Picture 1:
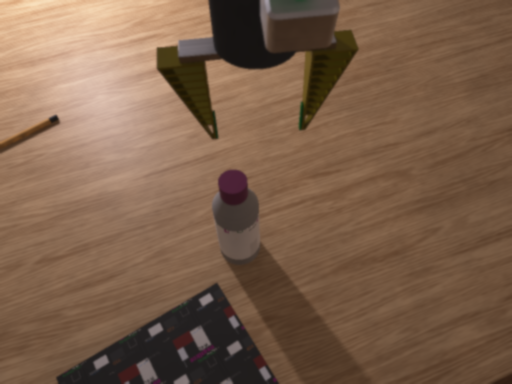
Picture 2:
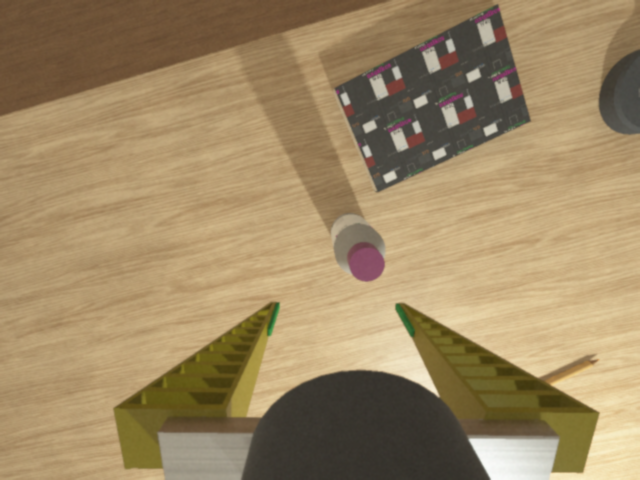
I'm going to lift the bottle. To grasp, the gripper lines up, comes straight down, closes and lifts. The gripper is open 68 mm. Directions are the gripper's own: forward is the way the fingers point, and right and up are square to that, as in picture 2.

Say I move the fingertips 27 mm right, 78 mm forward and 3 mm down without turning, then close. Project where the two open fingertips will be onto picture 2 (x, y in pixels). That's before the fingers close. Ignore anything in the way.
[323, 267] and [402, 268]

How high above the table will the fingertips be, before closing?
115 mm

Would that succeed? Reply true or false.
false
